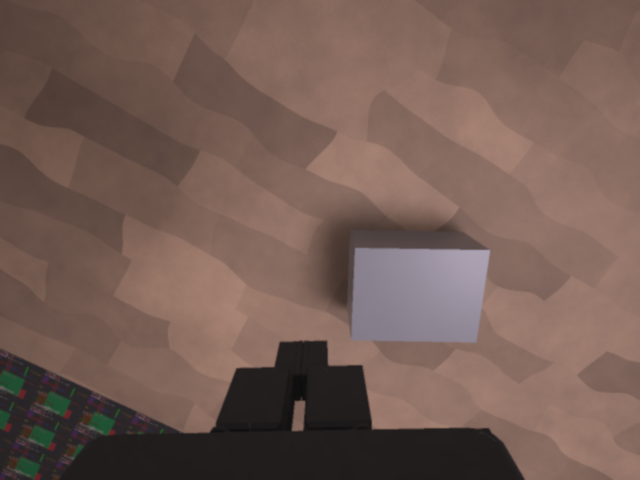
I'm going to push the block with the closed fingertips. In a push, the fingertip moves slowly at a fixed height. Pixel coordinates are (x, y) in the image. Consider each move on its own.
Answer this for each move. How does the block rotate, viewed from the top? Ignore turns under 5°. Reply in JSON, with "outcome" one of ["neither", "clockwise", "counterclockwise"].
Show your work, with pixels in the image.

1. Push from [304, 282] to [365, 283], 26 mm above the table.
Center of mass: [409, 283]
Looking along the push, its line passes 1 mm left of the center of mass.
That leaves almost no lever to turn it.
Answer: {"outcome": "neither"}

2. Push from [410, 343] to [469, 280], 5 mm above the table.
Center of mass: [409, 283]
Looking along the push, its line passes 40 mm right of the center of mass.
Pushing on the right turns it counterclockwise.
Answer: {"outcome": "counterclockwise"}

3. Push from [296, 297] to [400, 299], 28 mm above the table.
Center of mass: [409, 283]
Looking along the push, its line passes 9 mm right of the center of mass.
Pushing on the right turns it counterclockwise.
Answer: {"outcome": "counterclockwise"}

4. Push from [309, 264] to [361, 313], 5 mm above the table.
Center of mass: [409, 283]
Looking along the push, its line passes 42 mm right of the center of mass.
Pushing on the right turns it counterclockwise.
Answer: {"outcome": "counterclockwise"}

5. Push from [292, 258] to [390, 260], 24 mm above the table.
Center of mass: [409, 283]
Looking along the push, its line passes 17 mm left of the center of mass.
Pushing on the left turns it clockwise.
Answer: {"outcome": "clockwise"}

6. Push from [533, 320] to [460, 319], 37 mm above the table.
Center of mass: [409, 283]
Looking along the push, its line passes 18 mm left of the center of mass.
Pushing on the left turns it clockwise.
Answer: {"outcome": "clockwise"}
